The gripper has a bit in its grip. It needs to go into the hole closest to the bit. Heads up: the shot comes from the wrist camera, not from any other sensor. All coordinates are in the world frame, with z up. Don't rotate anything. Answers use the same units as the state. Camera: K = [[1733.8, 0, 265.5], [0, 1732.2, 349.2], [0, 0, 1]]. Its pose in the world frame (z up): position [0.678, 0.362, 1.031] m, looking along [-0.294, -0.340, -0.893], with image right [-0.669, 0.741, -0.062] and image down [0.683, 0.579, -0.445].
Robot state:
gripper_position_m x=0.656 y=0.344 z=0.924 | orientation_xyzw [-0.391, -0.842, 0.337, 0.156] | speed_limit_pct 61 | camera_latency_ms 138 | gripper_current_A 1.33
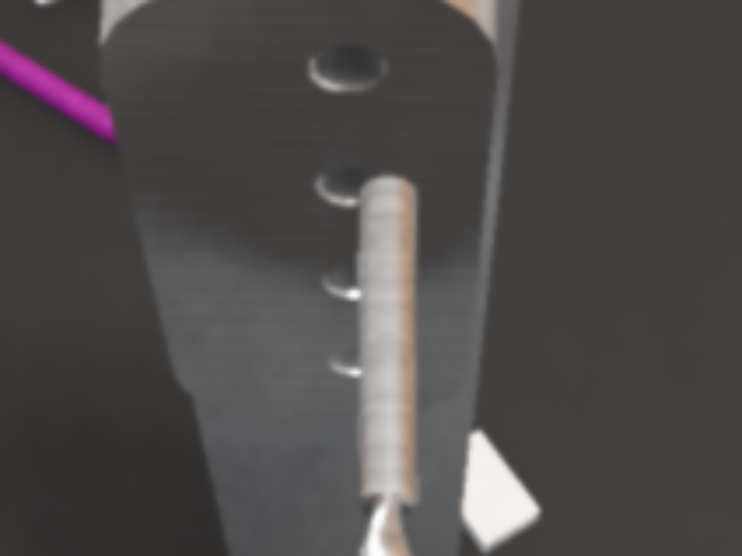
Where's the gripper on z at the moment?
0.924
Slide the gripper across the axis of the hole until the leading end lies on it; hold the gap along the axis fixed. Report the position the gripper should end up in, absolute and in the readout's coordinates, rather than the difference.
x=0.658 y=0.342 z=0.924
